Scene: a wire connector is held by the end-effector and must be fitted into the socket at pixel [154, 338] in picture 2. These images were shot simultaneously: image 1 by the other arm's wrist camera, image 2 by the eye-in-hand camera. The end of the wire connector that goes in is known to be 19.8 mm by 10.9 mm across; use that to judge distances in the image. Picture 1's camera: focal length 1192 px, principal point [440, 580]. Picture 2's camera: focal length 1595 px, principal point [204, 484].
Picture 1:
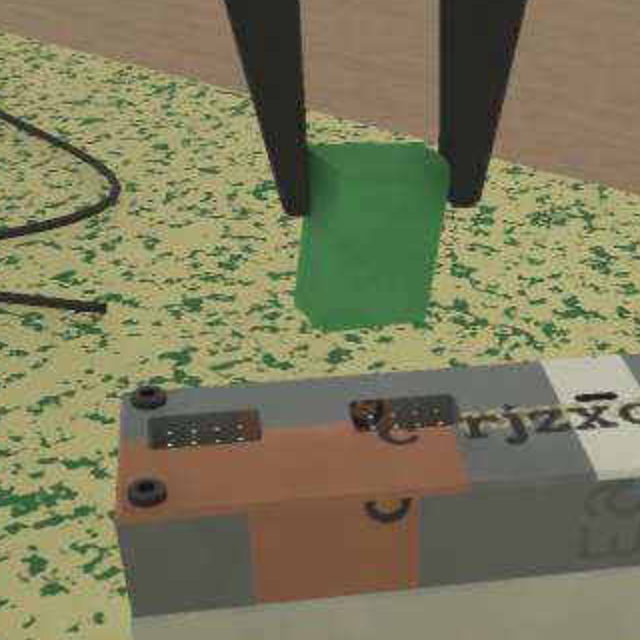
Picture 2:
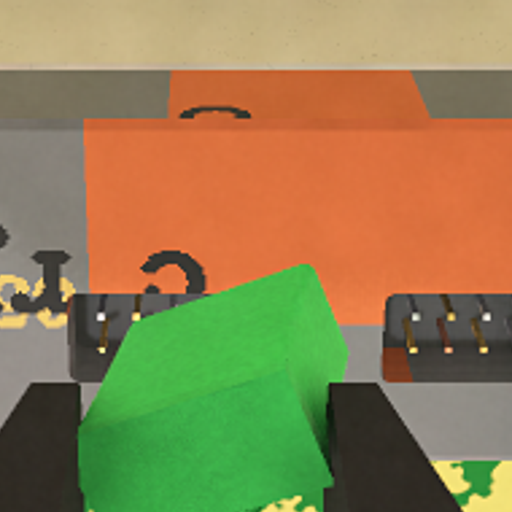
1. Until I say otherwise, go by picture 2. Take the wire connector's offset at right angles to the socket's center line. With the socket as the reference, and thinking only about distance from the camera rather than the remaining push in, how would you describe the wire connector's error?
Closer to the camera than the target
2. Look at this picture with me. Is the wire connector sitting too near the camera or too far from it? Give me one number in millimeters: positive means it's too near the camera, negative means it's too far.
+12 mm
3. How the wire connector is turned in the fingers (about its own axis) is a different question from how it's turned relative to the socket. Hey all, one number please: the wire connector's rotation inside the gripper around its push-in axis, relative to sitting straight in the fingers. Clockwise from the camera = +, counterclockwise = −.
-23°
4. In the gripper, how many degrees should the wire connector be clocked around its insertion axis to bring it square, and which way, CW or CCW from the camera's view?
23° CW
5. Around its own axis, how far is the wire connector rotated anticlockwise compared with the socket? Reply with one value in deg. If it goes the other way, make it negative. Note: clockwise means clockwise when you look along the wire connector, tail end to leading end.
+23
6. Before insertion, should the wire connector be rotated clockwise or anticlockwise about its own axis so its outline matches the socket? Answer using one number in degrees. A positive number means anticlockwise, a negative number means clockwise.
-23
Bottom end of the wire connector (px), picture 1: [359, 313]
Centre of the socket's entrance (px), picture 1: [405, 412]
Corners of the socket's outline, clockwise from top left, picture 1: [347, 401], [453, 393], [464, 424], [354, 433]
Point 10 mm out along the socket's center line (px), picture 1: [405, 364]
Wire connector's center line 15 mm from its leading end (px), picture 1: [372, 224]
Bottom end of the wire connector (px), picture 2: [239, 339]
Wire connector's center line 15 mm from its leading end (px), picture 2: [214, 407]
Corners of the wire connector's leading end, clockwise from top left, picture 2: [127, 322], [311, 259], [352, 357], [171, 415]
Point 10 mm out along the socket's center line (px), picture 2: [152, 375]
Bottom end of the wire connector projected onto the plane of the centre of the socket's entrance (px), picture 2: [234, 244]
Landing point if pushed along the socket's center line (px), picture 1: [363, 450]
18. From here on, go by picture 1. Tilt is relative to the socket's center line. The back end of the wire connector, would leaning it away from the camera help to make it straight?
No
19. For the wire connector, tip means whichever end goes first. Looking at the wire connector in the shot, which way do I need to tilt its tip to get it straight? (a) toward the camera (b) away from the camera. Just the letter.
b
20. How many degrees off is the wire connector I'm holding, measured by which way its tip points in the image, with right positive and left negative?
-9°
